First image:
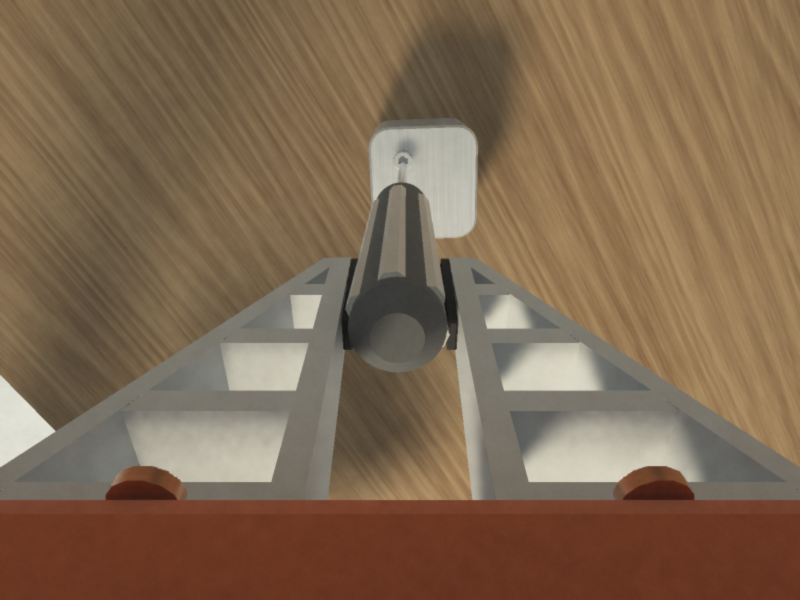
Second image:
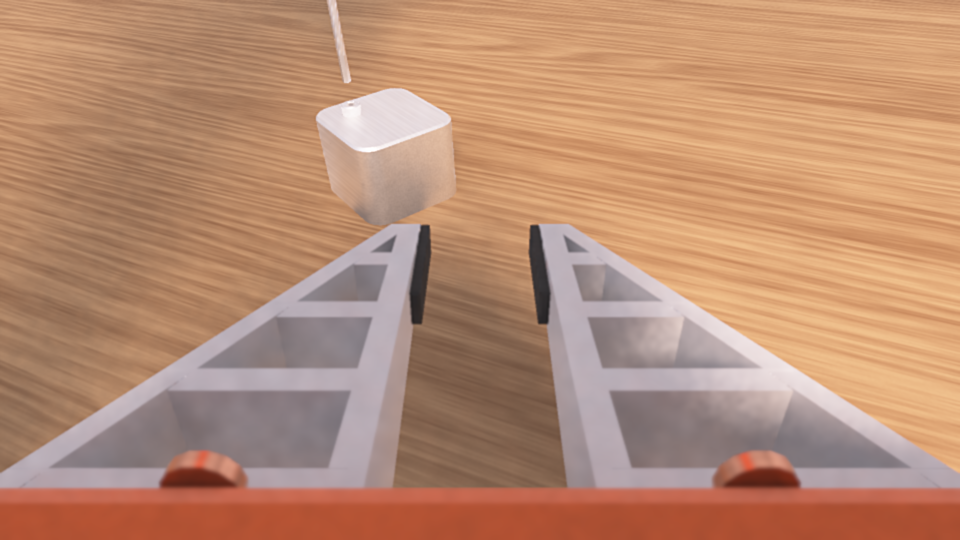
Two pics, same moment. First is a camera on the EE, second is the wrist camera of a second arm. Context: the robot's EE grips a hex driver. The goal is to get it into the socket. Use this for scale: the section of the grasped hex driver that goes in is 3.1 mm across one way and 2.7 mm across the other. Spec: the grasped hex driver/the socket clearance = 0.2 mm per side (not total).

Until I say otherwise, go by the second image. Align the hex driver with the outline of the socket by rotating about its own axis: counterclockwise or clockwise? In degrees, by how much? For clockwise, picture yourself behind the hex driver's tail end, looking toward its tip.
Unclear from this view: somewhere between 17° clockwise and 11° counterclockwise. I'd look again from closer, or from another side.
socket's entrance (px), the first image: (402, 161)
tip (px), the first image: (403, 166)
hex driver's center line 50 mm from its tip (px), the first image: (402, 196)
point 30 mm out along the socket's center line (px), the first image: (403, 175)
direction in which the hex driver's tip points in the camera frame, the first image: [0.01, -0.38, 0.93]
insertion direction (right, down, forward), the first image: [0.00, -0.38, 0.93]
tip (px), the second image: (346, 81)
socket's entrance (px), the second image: (350, 103)
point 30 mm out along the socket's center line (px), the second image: (335, 21)
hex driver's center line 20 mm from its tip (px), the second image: (336, 25)
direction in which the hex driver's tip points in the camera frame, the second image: [0.05, 0.77, 0.64]
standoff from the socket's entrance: 8.7 mm
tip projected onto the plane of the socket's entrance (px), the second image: (351, 104)
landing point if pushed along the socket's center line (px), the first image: (402, 162)
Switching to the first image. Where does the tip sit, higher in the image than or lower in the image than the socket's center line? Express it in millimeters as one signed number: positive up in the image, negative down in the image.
-0.6
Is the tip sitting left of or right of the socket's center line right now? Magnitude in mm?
0.0 mm
